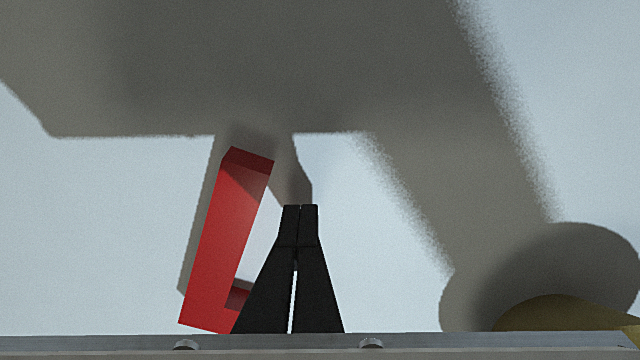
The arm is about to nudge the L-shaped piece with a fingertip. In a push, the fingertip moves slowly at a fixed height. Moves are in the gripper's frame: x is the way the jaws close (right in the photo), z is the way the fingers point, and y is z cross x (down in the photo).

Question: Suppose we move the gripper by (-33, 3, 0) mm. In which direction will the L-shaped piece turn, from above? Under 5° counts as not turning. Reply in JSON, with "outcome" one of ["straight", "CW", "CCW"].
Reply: {"outcome": "CCW"}
